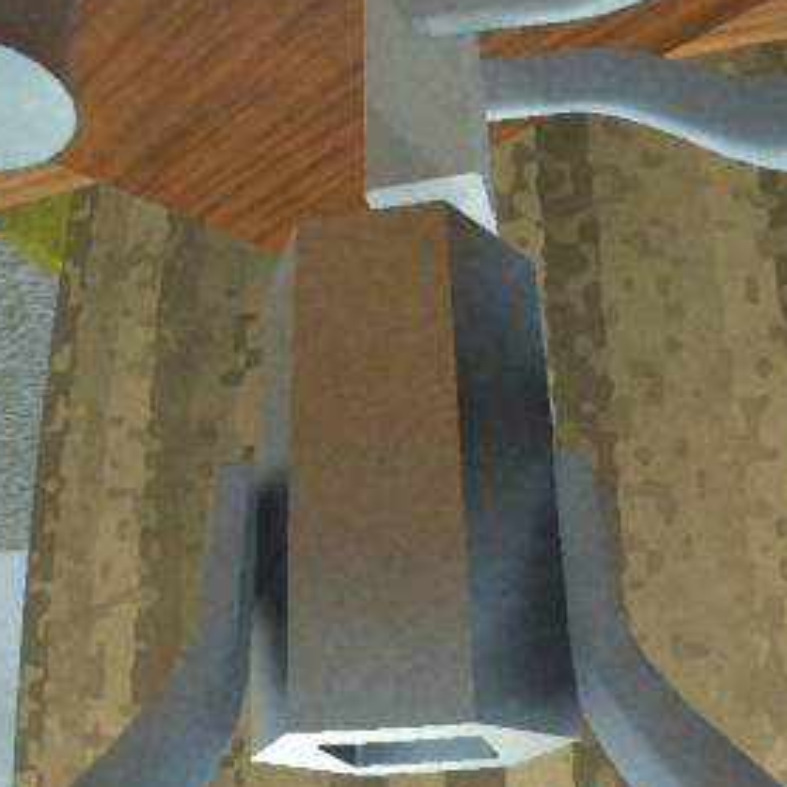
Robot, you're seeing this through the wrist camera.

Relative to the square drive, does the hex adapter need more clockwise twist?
No.
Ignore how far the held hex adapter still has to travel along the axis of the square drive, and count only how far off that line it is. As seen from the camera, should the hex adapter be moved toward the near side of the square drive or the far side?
far
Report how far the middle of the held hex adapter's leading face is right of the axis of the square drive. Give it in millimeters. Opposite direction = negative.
-4
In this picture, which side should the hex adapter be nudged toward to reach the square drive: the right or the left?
It should be nudged toward the right.
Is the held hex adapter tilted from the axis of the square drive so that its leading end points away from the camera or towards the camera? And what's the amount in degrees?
0 degrees
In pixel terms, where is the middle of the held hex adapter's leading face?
[396, 278]
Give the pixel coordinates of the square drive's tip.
[433, 216]
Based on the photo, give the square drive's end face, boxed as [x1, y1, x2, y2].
[363, 171, 499, 256]
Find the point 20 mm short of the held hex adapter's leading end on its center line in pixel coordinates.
[401, 465]
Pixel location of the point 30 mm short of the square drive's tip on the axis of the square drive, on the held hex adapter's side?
[447, 465]
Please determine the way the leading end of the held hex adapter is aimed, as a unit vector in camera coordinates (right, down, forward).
[-0.03, -0.85, 0.52]
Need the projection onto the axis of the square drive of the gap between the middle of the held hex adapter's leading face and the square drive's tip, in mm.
13
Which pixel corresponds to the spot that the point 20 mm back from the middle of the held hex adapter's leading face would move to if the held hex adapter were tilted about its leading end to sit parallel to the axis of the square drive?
[401, 465]
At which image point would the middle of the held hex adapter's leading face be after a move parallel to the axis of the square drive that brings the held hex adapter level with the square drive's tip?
[392, 174]
